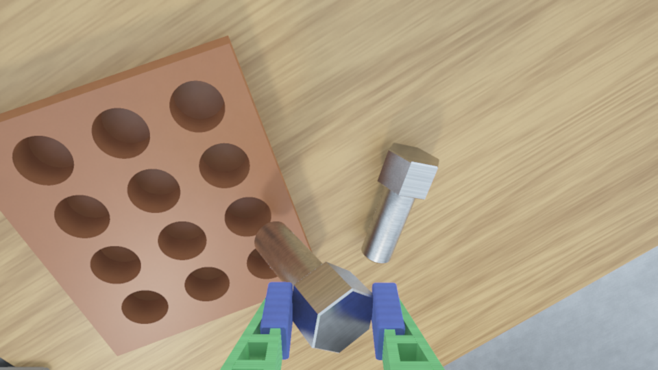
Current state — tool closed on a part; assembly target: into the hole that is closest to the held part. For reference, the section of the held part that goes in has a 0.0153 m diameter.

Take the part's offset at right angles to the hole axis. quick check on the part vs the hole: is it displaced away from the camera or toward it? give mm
away from the camera, 4 mm
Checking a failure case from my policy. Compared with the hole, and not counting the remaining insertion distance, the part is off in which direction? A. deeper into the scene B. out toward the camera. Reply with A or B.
A
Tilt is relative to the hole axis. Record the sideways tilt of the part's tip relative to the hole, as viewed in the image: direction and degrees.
Left, 19.4°
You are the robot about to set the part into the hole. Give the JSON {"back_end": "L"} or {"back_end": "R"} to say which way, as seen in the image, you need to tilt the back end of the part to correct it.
{"back_end": "L"}
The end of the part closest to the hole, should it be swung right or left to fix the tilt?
It should be swung right.
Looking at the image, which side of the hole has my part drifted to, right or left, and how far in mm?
Right, 8 mm
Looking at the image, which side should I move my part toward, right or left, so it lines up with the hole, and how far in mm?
Left, 8 mm
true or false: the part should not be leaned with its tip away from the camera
false
